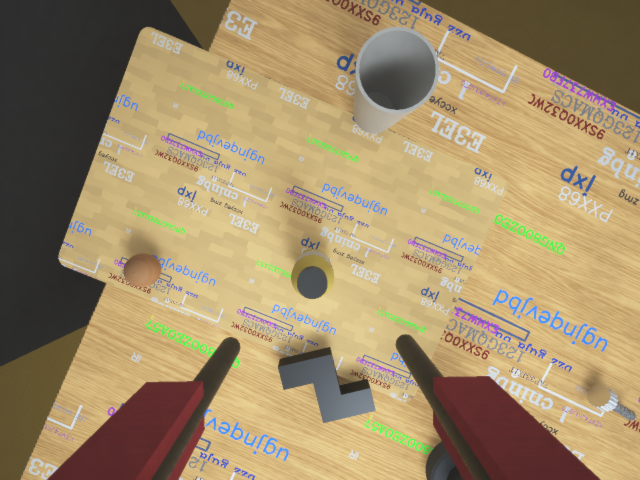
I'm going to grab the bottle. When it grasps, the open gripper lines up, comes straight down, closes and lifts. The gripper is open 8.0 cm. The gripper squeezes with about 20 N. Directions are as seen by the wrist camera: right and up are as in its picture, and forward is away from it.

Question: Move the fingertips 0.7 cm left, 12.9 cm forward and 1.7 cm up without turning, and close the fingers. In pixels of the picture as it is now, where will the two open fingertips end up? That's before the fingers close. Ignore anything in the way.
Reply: (266, 282) and (355, 280)

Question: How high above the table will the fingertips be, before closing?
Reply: 10.2 cm

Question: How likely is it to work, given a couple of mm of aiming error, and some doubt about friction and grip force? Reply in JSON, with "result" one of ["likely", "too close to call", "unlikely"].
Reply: {"result": "too close to call"}
